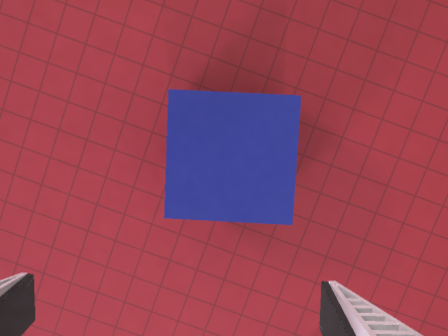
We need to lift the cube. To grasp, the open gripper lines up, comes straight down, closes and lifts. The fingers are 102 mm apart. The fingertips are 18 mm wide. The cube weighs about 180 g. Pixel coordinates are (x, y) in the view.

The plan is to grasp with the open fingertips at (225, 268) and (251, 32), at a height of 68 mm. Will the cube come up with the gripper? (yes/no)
no
